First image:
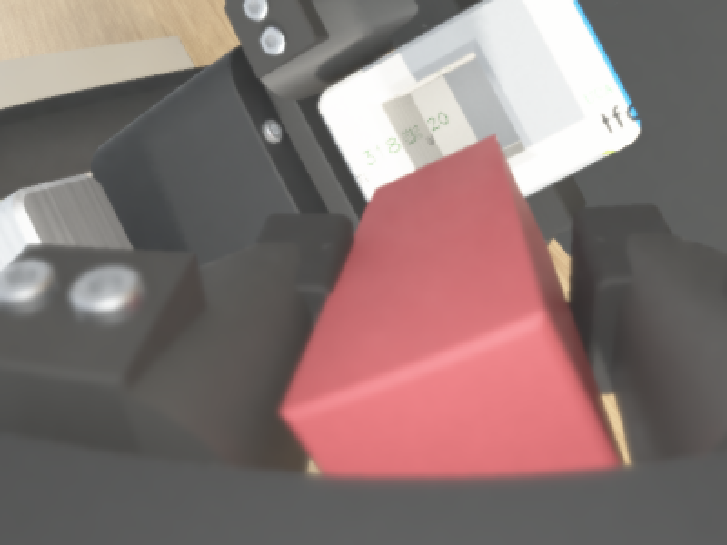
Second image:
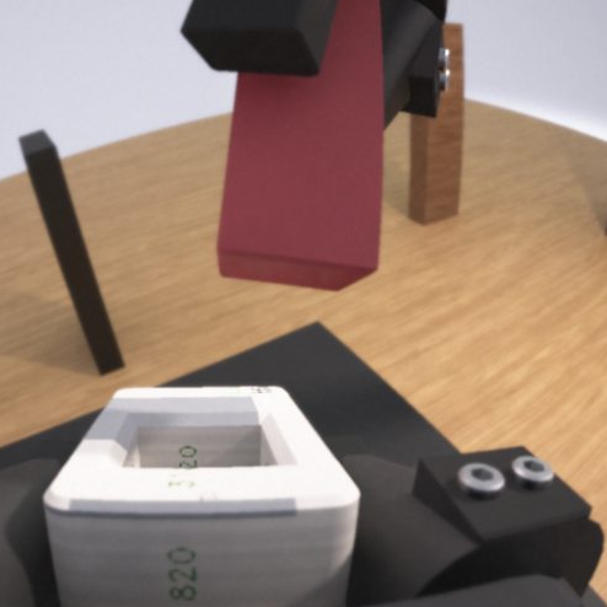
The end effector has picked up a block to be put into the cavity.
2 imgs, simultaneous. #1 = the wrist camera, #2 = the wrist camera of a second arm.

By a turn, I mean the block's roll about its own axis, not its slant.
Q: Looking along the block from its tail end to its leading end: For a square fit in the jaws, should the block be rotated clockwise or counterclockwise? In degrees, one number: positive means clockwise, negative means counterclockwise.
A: 24
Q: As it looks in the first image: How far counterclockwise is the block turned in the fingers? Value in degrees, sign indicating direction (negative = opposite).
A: 24
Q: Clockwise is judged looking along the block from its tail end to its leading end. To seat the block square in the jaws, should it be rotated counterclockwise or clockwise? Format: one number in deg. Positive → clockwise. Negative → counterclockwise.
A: 24
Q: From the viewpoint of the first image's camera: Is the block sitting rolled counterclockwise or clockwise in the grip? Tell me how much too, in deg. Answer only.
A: 24° counterclockwise
